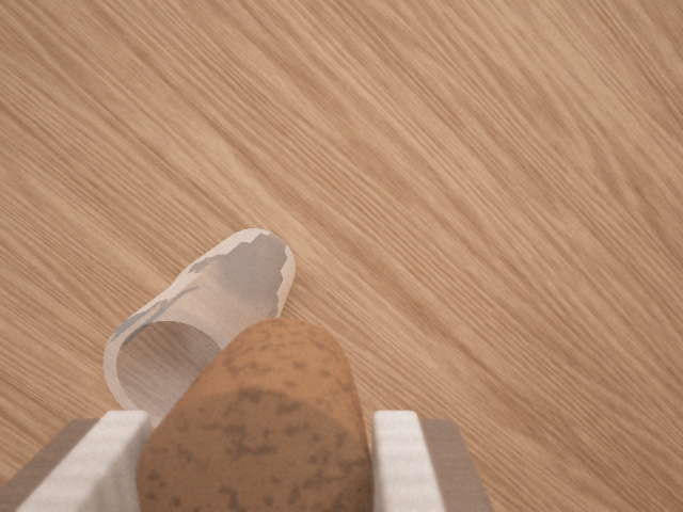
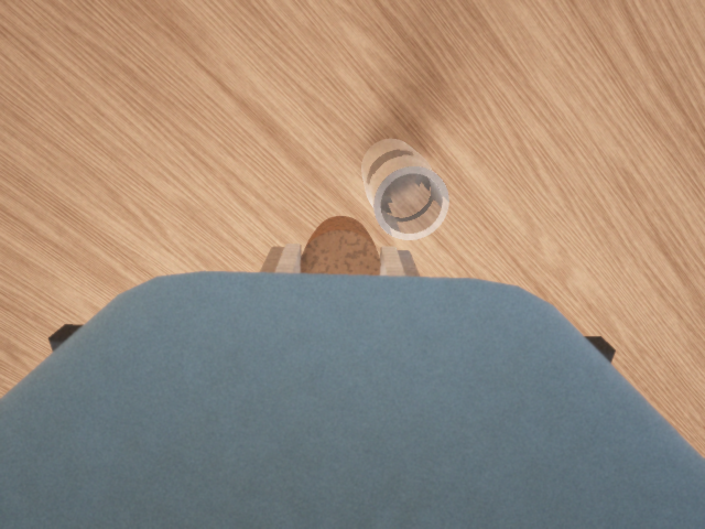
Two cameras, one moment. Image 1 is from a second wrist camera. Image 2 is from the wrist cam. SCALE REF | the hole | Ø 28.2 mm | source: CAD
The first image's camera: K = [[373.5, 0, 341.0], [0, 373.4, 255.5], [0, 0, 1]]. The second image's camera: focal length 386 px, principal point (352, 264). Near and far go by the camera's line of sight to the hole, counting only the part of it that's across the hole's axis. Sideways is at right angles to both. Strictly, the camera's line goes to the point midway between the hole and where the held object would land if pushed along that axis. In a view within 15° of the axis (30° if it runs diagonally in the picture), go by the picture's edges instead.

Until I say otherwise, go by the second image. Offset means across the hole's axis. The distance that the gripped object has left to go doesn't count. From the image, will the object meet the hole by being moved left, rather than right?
No
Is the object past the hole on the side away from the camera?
Yes
